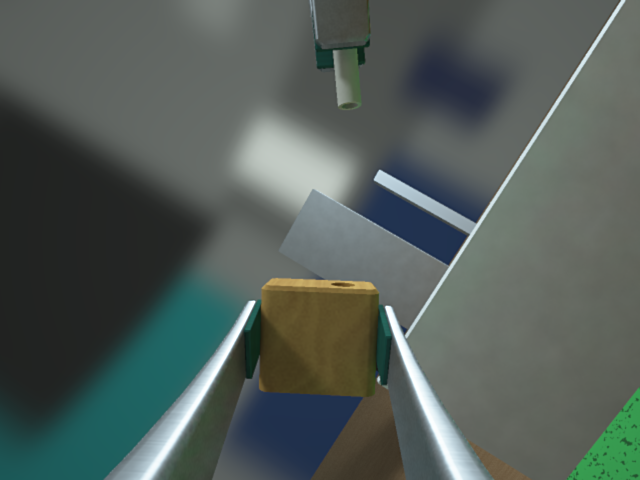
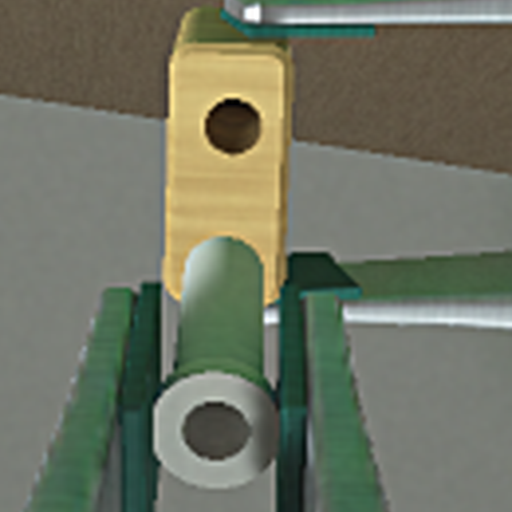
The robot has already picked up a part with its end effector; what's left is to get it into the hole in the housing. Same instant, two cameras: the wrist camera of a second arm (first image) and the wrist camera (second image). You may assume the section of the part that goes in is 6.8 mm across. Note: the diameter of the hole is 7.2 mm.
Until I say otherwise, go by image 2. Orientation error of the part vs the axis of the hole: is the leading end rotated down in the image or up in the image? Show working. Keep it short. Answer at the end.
Leading end at (224, 272)
20 mm back along its center line: (217, 401)
If it were straight, that would be at (218, 368)
The difference has a component of 33.6 px down in the image
At about 13.18 px/mm, that's 33.6 / 13.18 = 2.5 mm
Its rear end leans asin(2.5 / 20) = 7° that way, so its leading end points up in the image
Final answer: Up
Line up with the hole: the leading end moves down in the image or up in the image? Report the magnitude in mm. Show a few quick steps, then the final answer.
Leading end at (224, 272), hole at (233, 126)
Gap along the axis ≈ 52.1 mm
Pushed straight in, it lands at (232, 127)
Its miss has a component of 0.7 px down in the image
Scale that way ≈ 7.92 px/mm
Offset = 0.7 / 7.92 = 0.1 mm
Final answer: Up, 0.1 mm
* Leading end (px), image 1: (349, 105)
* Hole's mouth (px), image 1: (343, 284)
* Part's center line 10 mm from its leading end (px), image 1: (346, 70)
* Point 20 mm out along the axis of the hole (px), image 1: (345, 217)
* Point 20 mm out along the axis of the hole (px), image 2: (231, 170)
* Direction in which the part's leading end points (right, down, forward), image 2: [0.04, -0.30, 0.95]
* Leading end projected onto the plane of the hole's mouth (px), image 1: (342, 284)
